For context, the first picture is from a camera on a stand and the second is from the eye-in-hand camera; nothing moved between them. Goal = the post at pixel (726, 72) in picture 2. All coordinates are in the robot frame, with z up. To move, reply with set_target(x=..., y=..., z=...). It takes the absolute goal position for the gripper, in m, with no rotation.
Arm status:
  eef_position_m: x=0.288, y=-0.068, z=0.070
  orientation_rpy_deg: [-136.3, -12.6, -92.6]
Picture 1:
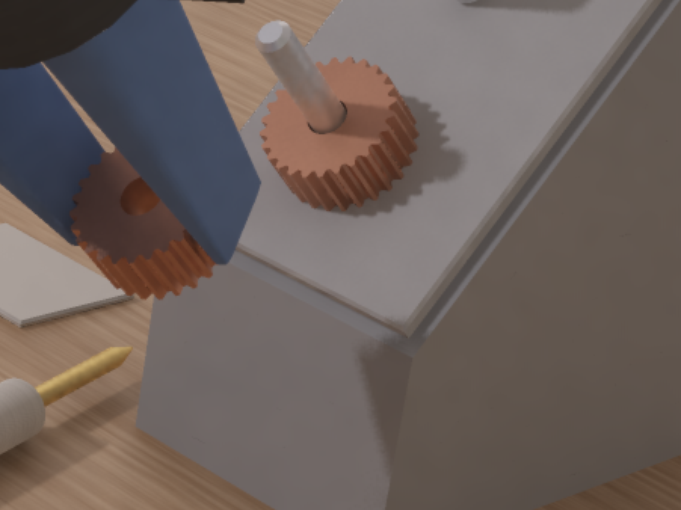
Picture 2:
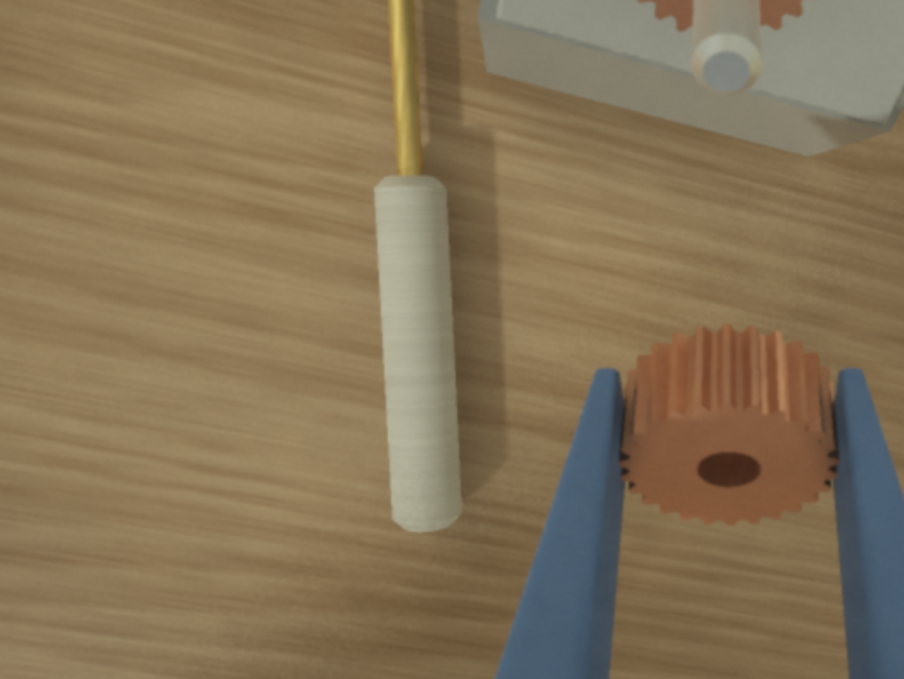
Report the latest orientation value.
[-136.3, -12.6, -92.6]
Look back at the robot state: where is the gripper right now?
x=0.288, y=-0.068, z=0.070
